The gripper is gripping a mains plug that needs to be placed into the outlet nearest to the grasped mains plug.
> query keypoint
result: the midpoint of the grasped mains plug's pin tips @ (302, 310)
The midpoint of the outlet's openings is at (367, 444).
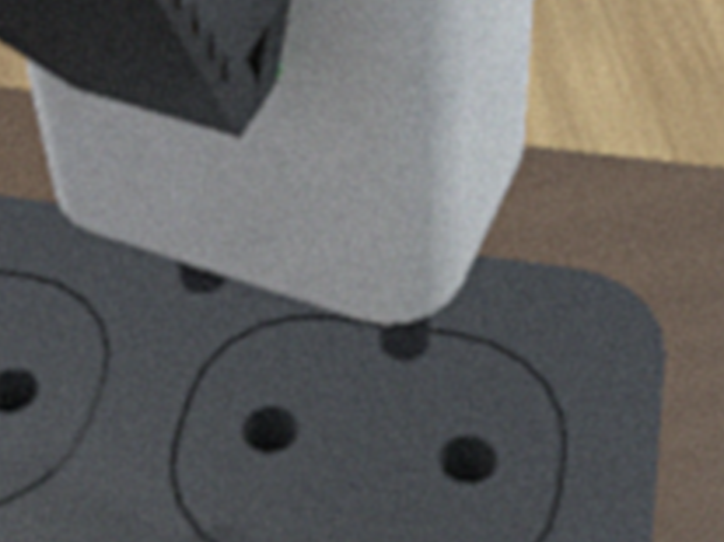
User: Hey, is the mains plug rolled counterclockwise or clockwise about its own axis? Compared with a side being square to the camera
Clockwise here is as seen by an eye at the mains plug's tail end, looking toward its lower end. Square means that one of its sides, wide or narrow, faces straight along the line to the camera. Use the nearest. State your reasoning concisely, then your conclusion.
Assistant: Across its lower end, its midline runs from (183, 271) to (427, 351)
Square to the camera, that would run from (168, 321) to (435, 299)
So it's rolled about 28° clockwise
Answer: clockwise
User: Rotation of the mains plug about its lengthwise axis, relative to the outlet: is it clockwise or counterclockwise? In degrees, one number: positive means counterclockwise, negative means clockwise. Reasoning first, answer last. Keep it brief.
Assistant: Across its lower end, its midline runs from (183, 271) to (427, 351)
Matched to the outlet, that would run from (173, 292) to (435, 329)
So it's rolled about 12° clockwise
Answer: -12
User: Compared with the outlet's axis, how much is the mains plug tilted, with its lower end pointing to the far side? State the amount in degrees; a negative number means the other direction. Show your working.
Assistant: Lower end at (302, 310)
20 mm back along its center line: (289, 153)
If it were straight, that would be at (288, 147)
The difference has a component of 6.2 px to the near side
At about 9.08 px/mm, that's 6.2 / 9.08 = 0.7 mm
Its tail end leans asin(0.7 / 20) = 2° that way, so its lower end points to the far side
Answer: 2
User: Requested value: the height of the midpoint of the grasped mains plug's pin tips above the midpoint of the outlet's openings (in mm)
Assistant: 20.3 mm
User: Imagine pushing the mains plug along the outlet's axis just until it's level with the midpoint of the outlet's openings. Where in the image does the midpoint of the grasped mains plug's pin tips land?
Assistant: (313, 447)
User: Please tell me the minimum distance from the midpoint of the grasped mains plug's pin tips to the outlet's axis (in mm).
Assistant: 5.2 mm
